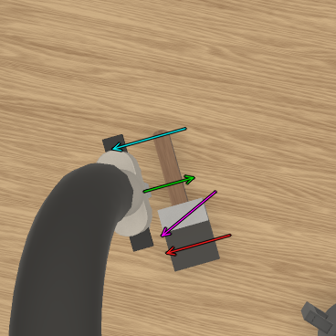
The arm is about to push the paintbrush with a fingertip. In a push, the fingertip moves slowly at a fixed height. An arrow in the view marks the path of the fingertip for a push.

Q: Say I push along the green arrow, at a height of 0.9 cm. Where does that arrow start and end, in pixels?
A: From (144, 191) to (193, 177)

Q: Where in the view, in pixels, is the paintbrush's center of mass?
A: (182, 210)

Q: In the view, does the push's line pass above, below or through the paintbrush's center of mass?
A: Above it

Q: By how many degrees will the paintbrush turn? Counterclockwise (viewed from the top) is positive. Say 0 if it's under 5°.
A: -28
